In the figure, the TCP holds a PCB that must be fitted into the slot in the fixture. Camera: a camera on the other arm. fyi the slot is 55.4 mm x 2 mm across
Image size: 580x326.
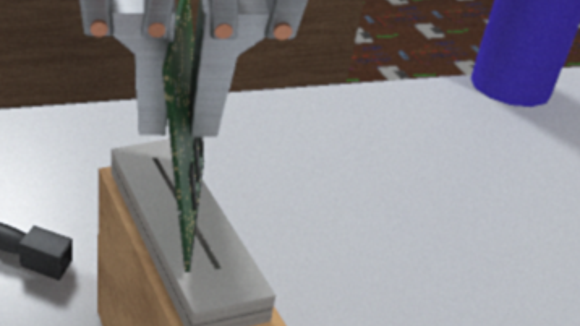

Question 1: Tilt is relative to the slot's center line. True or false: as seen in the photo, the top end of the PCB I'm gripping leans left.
True
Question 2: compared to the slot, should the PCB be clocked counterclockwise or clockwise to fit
counterclockwise
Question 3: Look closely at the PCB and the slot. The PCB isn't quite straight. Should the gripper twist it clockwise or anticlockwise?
anticlockwise
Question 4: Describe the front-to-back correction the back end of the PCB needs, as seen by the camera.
Leaning toward the camera
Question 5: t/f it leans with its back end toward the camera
false
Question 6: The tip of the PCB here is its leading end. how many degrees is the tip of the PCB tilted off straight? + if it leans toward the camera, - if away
+2°
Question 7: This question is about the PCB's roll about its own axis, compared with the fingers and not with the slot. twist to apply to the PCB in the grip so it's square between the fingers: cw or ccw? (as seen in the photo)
ccw
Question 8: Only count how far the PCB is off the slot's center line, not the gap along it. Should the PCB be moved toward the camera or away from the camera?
away from the camera
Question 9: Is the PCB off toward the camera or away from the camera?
toward the camera
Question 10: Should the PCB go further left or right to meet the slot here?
left
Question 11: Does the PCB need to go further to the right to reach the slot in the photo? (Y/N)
N
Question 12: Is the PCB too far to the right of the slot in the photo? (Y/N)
Y
